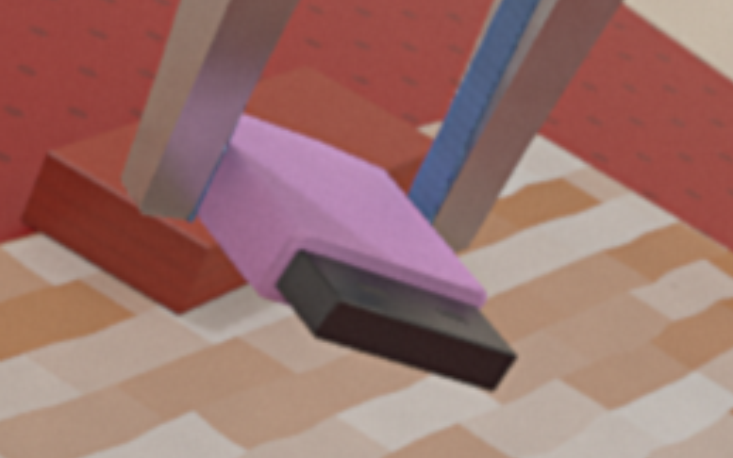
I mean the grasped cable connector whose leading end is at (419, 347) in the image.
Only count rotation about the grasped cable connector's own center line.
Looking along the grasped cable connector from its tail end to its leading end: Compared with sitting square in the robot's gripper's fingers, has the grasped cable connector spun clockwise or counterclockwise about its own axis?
counterclockwise

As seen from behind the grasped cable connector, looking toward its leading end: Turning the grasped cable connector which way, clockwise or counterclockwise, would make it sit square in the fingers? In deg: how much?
clockwise, 10 degrees

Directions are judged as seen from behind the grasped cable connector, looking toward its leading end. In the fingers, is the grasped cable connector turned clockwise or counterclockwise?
counterclockwise

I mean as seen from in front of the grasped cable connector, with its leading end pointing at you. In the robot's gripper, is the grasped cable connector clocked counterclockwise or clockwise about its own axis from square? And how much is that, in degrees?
clockwise, 10 degrees
